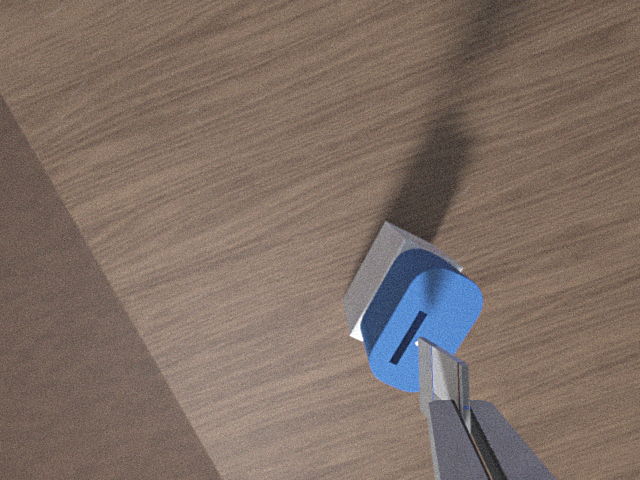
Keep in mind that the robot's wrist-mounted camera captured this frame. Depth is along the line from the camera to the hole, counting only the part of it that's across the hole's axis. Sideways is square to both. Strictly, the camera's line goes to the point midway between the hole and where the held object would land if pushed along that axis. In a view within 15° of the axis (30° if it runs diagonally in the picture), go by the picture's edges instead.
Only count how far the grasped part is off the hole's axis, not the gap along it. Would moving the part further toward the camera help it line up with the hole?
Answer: No
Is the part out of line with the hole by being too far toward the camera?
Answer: Yes
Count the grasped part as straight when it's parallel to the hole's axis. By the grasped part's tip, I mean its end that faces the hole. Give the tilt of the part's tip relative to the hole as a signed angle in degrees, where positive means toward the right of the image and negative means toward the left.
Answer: -10°
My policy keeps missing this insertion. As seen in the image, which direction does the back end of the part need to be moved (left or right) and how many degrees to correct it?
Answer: Left, 10 degrees
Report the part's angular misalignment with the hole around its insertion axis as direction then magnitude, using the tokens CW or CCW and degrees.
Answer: CCW 26
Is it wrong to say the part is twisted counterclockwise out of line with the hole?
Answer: No
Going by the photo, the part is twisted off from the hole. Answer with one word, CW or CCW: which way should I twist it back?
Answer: CW
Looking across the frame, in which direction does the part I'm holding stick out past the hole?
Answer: To the left.
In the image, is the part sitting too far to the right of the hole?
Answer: No
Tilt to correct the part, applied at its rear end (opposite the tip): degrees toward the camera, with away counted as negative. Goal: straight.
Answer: -14°
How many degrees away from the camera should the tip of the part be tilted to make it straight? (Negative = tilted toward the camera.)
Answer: -14°
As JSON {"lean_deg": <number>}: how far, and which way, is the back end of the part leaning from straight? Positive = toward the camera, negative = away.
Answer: {"lean_deg": 14}
